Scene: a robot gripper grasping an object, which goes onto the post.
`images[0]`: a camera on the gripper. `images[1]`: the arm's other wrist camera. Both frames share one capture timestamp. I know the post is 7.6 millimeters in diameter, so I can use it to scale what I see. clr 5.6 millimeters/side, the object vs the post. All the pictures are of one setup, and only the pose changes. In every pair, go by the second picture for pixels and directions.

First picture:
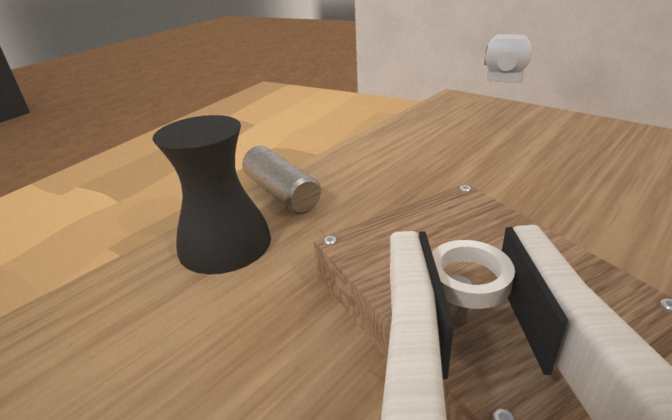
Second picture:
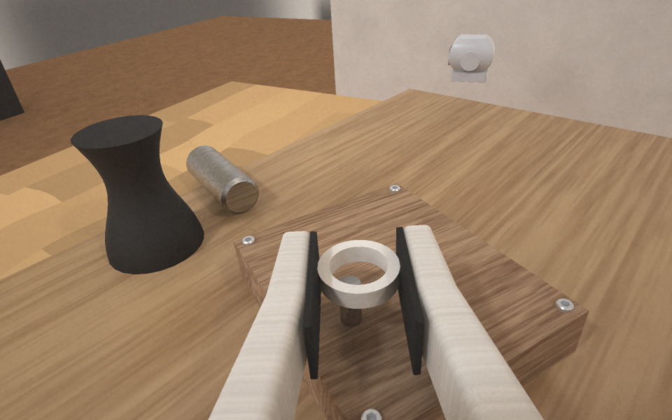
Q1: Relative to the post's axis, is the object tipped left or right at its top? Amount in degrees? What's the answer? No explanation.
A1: 0°
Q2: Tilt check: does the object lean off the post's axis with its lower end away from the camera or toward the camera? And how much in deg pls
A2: 0°
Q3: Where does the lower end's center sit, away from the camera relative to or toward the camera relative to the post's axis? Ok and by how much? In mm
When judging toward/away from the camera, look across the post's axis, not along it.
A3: away, 1 mm

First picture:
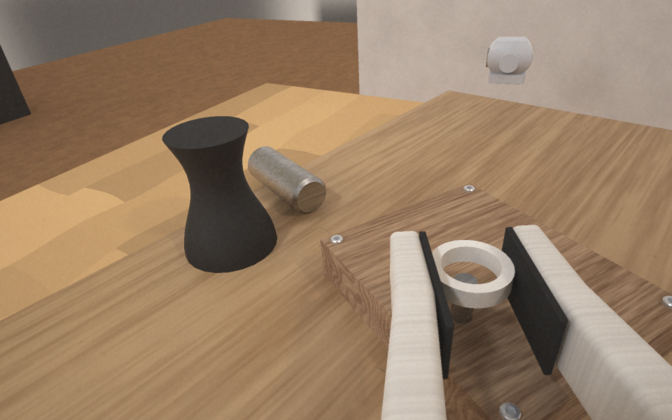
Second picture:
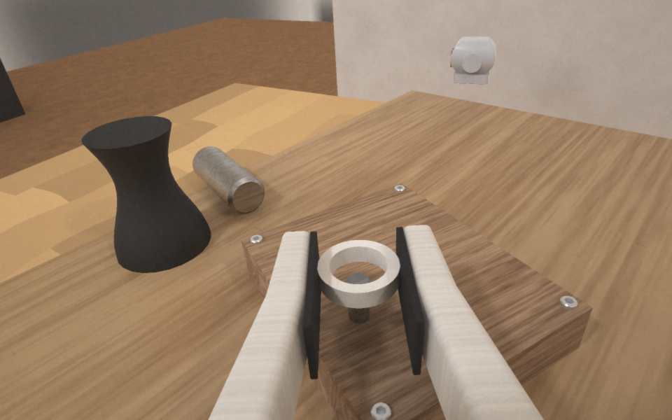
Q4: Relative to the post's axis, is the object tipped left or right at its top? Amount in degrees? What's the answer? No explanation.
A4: 0°
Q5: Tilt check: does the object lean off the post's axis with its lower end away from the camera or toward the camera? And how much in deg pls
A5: 0°
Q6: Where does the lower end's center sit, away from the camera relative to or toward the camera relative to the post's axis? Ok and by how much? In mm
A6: toward, 2 mm

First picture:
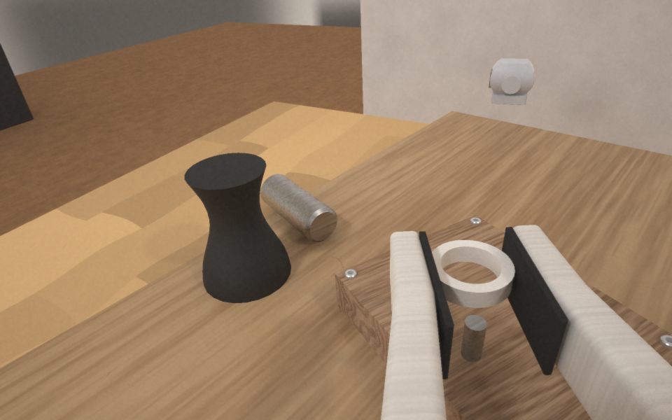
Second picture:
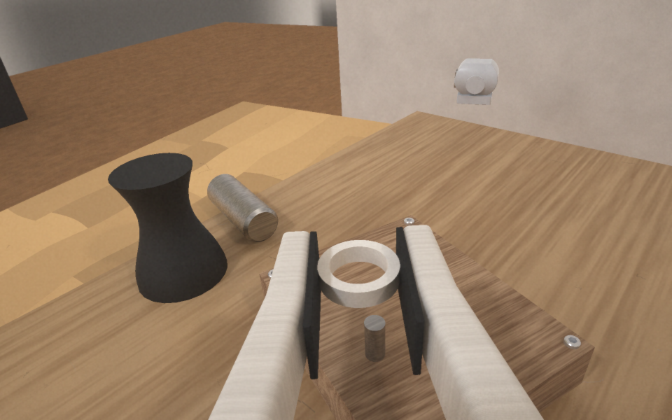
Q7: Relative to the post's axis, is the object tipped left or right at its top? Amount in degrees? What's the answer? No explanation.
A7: 0°
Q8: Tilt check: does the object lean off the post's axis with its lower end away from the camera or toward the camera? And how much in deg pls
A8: 0°
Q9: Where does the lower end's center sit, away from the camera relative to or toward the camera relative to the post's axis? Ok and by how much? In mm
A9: toward, 1 mm

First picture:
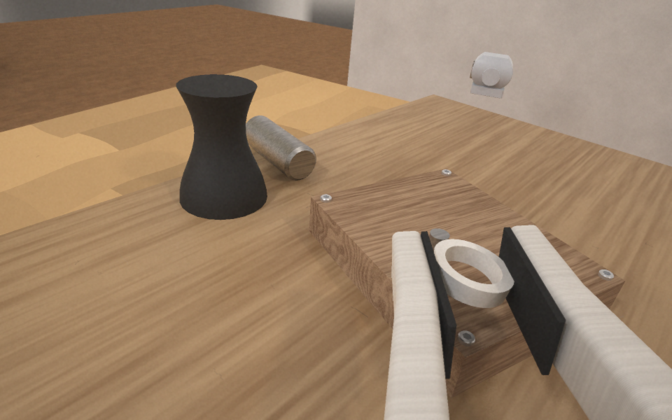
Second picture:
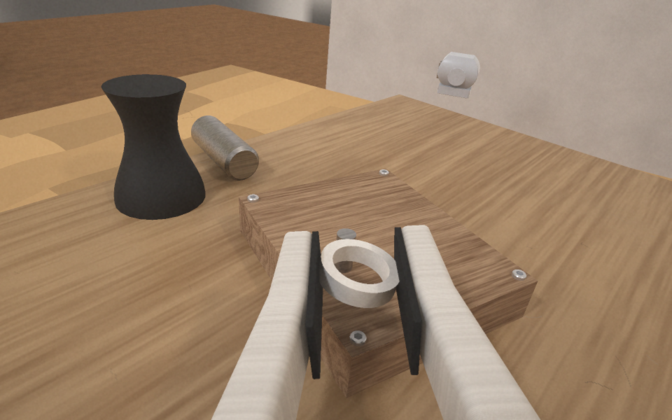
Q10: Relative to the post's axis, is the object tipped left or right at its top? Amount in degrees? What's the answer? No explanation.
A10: right, 9°
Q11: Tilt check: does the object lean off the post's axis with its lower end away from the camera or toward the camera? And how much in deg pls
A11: toward, 2°
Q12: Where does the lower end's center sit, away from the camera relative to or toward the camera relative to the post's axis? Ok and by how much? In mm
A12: toward, 29 mm

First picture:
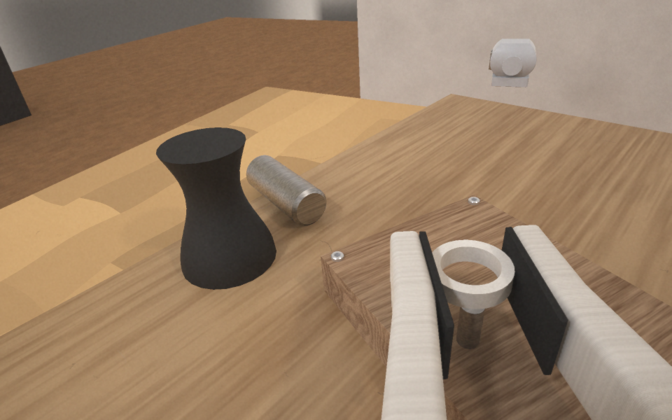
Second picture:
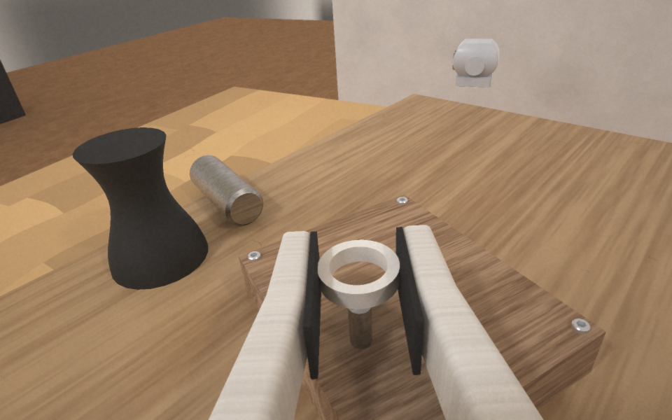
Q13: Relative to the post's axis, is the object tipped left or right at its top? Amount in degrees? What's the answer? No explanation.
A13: left, 1°
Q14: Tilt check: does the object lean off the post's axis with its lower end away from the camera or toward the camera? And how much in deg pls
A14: away, 1°
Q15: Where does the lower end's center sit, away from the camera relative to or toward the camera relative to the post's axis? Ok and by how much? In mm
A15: away, 8 mm

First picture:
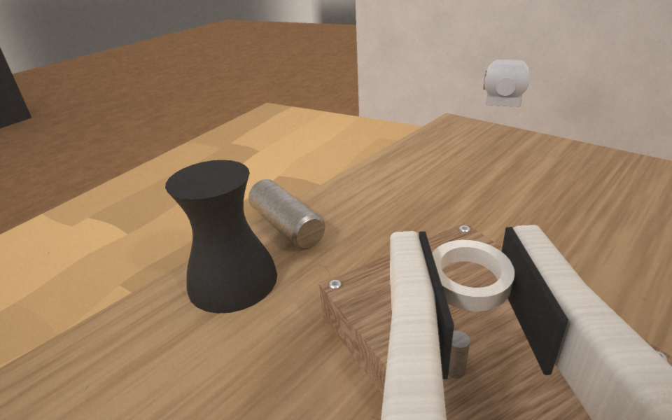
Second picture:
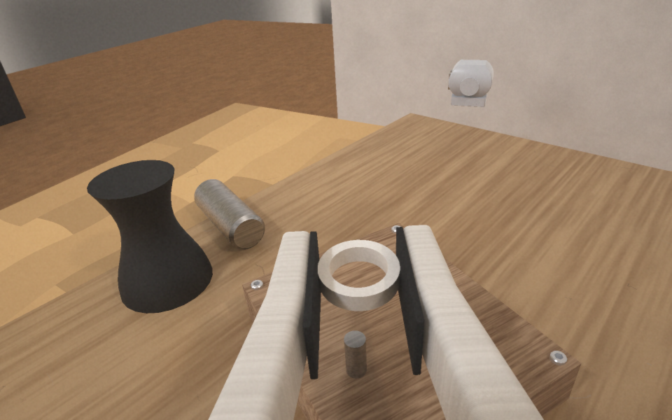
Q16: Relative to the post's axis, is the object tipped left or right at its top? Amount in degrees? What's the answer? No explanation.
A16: 0°
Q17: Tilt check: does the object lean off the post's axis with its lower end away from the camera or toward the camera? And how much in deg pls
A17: away, 4°
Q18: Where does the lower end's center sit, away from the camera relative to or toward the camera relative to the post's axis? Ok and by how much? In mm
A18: away, 5 mm
